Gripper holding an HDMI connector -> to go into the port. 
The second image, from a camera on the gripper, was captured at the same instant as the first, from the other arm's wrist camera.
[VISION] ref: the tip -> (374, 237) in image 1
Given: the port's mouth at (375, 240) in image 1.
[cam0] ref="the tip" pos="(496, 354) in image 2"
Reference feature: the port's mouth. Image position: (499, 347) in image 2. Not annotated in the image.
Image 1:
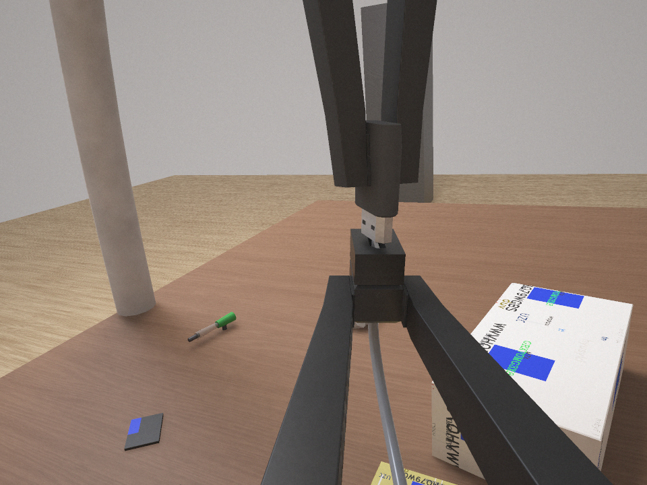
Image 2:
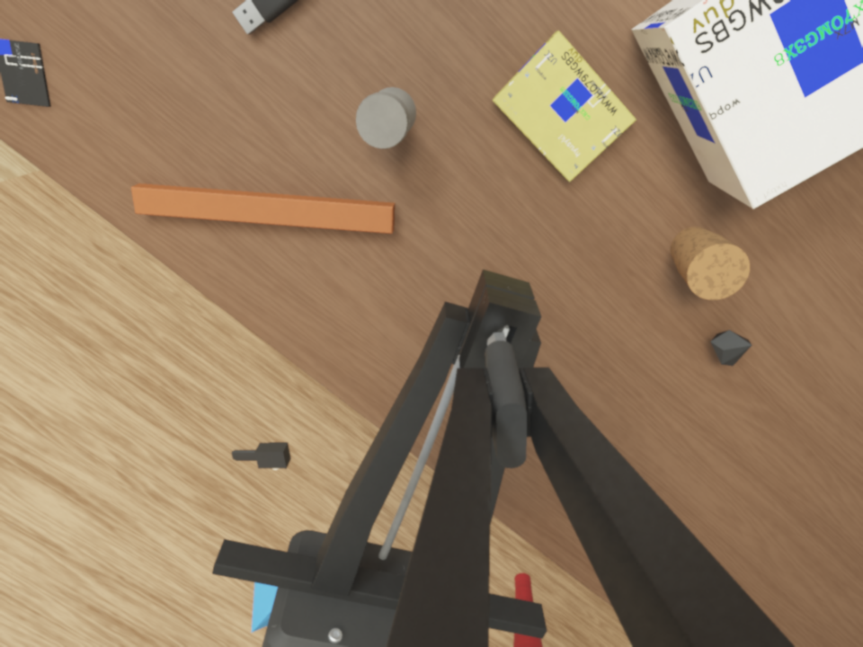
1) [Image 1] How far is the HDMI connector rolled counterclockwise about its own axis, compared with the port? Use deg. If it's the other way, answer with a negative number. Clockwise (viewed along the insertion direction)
21
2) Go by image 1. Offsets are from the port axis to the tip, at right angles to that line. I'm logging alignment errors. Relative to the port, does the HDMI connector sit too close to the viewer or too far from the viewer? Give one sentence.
It sits too close to the viewer.
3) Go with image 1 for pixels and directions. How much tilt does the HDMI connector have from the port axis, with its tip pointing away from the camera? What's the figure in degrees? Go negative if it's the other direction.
0
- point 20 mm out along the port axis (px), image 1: (378, 178)
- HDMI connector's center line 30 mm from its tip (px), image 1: (378, 140)
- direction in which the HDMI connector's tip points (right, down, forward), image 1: [0.00, 0.94, 0.34]
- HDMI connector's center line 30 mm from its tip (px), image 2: (509, 422)
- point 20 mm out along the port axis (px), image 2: (508, 388)
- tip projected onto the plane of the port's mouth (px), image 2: (495, 351)
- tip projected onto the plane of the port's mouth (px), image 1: (374, 242)
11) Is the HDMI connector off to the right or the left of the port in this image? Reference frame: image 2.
The left
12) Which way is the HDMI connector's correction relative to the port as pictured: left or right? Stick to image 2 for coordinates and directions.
Right
